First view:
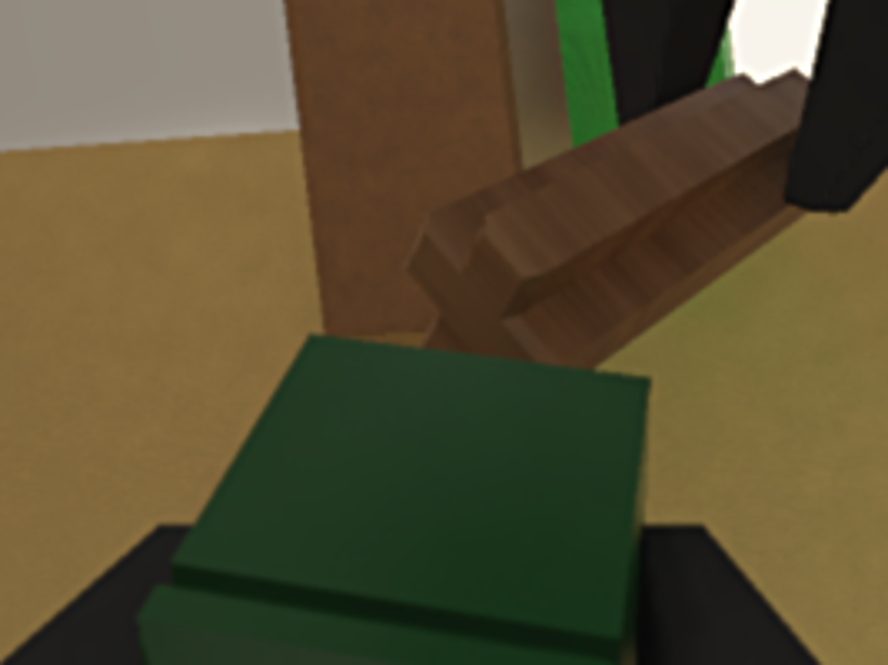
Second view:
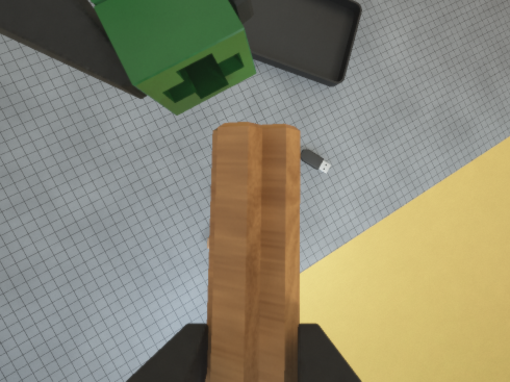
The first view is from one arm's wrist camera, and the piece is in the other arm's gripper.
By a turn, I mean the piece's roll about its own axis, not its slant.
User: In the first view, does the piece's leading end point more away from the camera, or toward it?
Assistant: toward
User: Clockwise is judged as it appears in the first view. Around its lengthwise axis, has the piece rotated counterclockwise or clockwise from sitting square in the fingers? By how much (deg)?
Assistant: clockwise, 25°
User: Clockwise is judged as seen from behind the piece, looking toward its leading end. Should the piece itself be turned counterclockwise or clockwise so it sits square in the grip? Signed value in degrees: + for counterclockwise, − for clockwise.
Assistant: -25
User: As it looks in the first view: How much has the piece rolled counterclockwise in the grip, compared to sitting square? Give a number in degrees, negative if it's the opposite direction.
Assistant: -25
